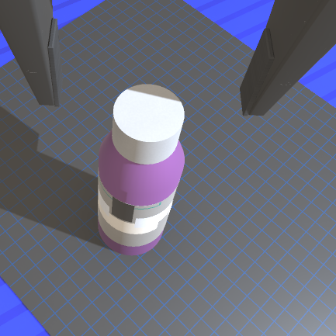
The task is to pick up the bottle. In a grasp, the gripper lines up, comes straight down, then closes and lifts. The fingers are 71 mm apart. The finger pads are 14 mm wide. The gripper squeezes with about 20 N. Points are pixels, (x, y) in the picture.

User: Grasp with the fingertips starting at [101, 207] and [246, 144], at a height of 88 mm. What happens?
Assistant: A finger catches its edge, and pushes it aside.
